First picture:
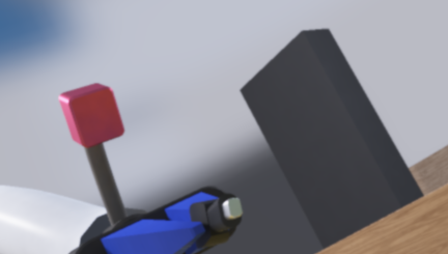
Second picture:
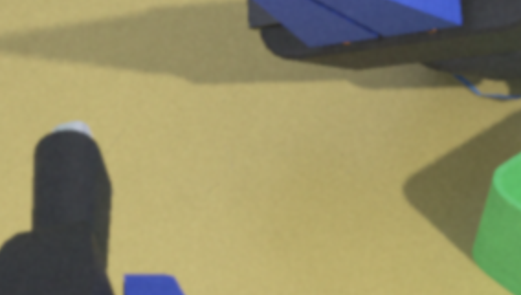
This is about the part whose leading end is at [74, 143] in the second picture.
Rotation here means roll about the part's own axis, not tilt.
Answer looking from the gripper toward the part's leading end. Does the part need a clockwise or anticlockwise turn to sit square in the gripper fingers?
clockwise
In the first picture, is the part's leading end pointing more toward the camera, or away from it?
toward
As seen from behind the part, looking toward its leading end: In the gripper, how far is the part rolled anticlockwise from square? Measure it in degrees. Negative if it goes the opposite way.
15
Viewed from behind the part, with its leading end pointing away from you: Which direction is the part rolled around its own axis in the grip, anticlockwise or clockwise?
anticlockwise
